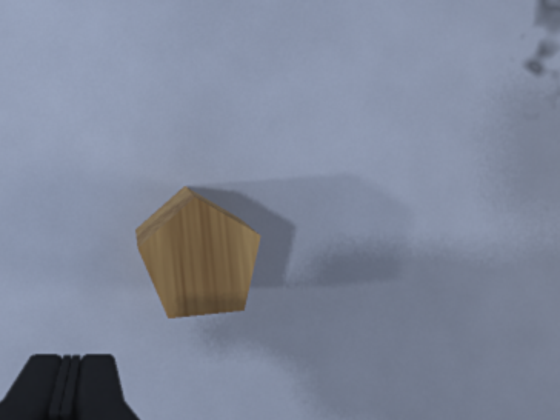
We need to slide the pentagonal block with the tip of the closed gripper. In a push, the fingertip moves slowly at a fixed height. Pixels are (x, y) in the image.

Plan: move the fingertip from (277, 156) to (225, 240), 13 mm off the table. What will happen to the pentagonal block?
It slides, and turns clockwise by about 20° (seen from above).
